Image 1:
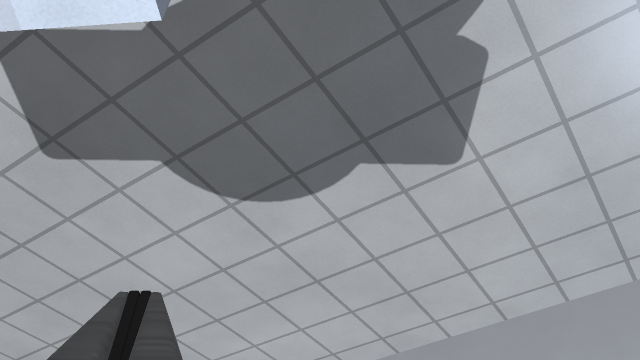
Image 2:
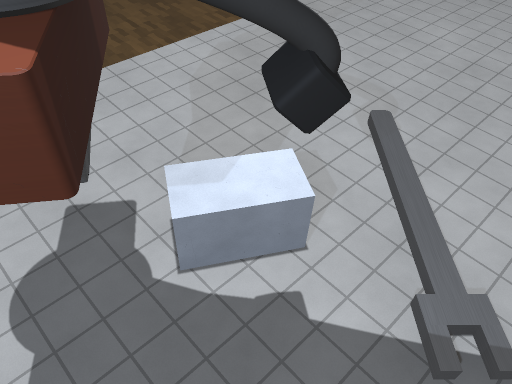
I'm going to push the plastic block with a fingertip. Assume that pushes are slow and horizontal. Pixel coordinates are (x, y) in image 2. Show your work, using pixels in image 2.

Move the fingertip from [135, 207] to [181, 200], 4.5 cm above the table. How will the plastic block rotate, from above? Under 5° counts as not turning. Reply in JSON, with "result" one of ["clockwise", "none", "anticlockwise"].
Center of mass: [237, 208]
The line of the push goes through the center of mass.
That leaves almost no lever to turn it.
Answer: {"result": "none"}
